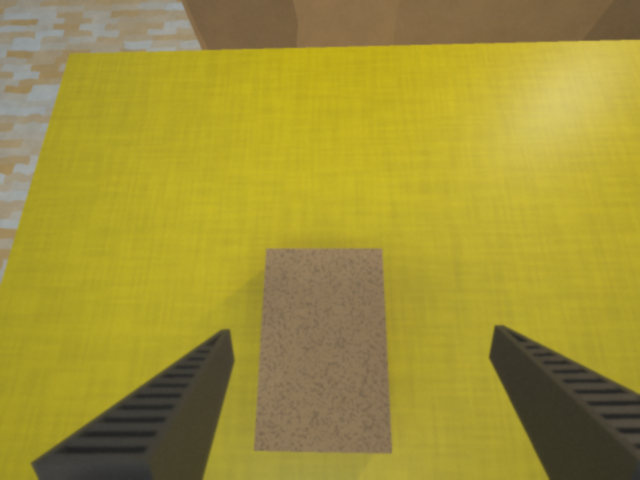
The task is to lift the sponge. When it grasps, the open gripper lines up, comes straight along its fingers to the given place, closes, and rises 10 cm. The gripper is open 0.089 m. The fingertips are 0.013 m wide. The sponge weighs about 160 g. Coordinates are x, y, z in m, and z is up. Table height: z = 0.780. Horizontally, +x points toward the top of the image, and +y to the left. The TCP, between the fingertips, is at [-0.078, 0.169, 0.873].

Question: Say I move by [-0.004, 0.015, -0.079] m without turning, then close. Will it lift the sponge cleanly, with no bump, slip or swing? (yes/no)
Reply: yes

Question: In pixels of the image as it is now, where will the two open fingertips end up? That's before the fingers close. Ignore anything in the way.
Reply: [244, 355] and [403, 353]

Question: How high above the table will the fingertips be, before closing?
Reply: 0.014 m
